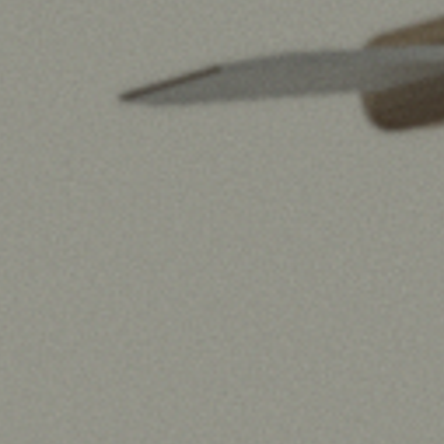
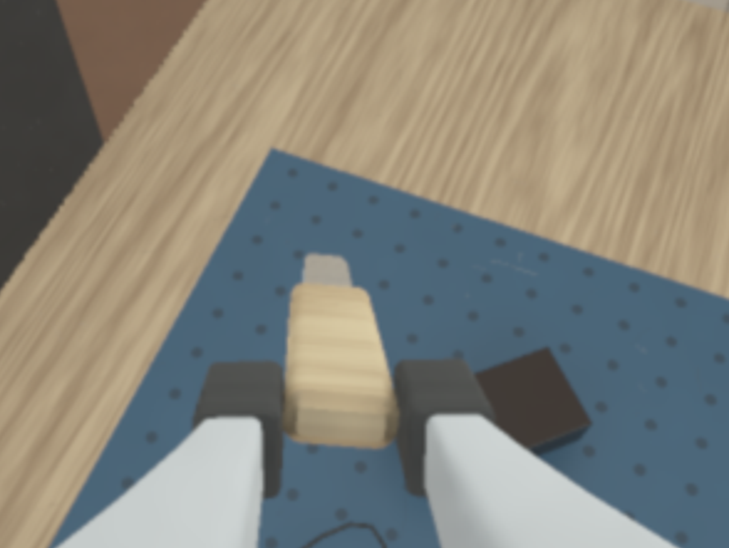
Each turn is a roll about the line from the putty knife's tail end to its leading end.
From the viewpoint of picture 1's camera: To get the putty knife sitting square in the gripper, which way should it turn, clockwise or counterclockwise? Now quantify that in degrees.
clockwise, 6°

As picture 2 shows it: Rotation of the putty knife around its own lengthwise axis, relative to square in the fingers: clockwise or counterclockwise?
clockwise

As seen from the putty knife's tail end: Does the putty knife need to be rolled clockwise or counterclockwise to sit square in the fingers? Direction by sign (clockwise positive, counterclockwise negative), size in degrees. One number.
-6
